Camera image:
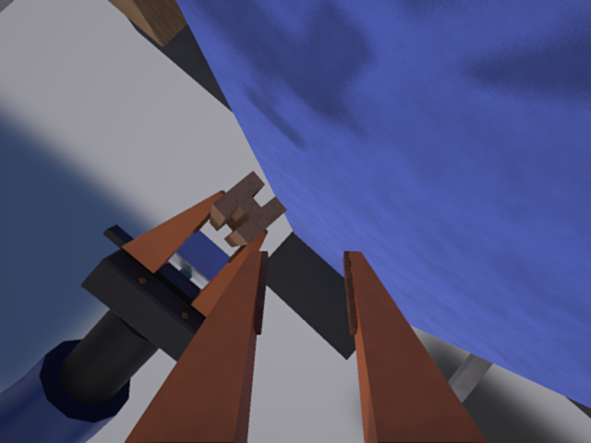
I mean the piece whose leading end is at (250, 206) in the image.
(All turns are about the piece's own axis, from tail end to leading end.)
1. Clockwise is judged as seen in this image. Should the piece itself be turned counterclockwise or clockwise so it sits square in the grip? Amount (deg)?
6° counterclockwise
